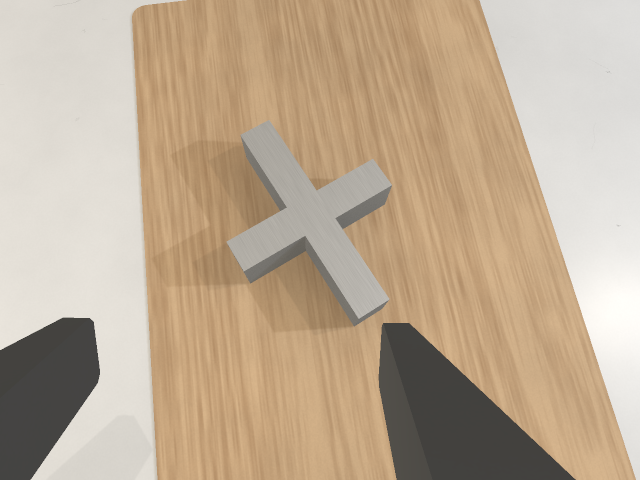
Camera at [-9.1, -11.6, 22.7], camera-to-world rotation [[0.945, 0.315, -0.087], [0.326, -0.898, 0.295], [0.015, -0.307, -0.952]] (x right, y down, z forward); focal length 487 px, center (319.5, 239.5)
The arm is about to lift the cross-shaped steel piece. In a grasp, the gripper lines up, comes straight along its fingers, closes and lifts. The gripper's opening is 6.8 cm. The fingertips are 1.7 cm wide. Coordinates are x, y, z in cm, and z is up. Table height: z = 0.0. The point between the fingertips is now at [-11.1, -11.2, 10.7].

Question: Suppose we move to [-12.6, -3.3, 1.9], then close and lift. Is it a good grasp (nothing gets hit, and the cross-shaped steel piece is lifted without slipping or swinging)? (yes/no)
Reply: no

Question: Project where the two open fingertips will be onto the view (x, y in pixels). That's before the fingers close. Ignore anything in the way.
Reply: [226, 191] and [374, 194]

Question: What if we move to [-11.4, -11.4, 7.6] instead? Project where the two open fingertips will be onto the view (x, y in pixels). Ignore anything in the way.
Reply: [129, 361] and [356, 364]

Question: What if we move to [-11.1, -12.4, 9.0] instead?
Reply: [102, 396] and [358, 400]
